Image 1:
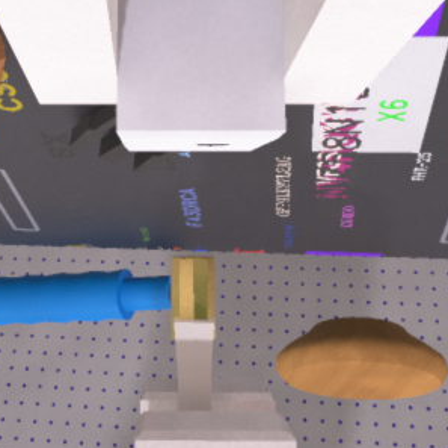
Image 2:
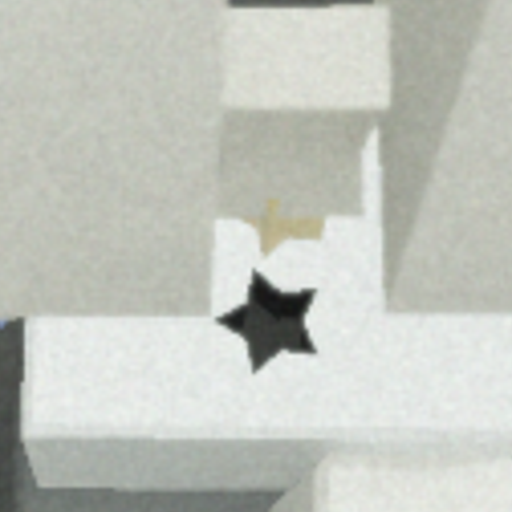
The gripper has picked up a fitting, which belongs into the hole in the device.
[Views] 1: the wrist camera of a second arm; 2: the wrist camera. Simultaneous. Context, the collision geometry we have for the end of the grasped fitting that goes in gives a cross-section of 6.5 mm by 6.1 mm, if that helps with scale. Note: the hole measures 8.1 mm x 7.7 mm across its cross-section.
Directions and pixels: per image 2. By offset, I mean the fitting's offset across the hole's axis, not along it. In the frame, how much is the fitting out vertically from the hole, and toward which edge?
3.1 mm, toward the top edge
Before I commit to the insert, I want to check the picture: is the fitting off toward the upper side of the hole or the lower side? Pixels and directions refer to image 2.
It's off toward the upper side in the picture.
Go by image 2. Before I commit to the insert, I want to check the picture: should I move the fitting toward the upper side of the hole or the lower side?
Move it toward the lower side in the picture.
